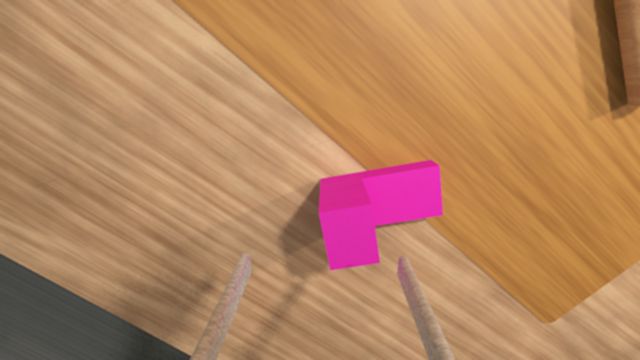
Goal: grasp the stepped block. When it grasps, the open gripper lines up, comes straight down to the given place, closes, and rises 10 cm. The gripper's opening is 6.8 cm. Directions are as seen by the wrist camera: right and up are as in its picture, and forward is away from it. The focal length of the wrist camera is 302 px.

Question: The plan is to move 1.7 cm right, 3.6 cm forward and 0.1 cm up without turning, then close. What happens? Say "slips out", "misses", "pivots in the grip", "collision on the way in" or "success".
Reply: misses

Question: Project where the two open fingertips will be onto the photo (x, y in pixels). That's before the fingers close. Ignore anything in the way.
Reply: [294, 245] and [412, 246]

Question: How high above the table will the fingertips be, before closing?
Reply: 7.2 cm
